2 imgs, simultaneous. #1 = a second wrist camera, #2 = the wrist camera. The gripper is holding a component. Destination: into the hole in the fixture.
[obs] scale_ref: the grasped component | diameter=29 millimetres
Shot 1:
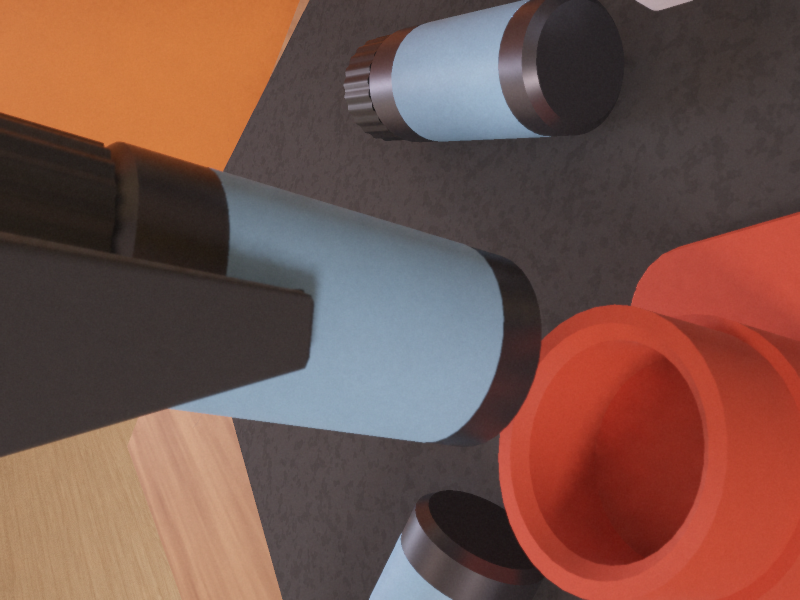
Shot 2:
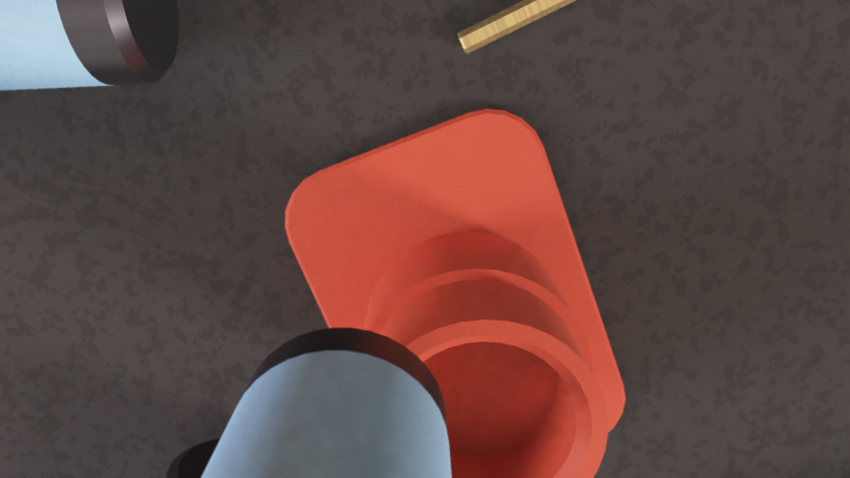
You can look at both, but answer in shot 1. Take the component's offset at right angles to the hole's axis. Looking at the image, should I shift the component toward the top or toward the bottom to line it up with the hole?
Shift it toward the bottom of the image.
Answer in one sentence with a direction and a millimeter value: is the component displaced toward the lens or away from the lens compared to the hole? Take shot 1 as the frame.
It is displaced 19.6 mm away from the lens.
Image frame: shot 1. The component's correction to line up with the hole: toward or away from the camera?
Toward
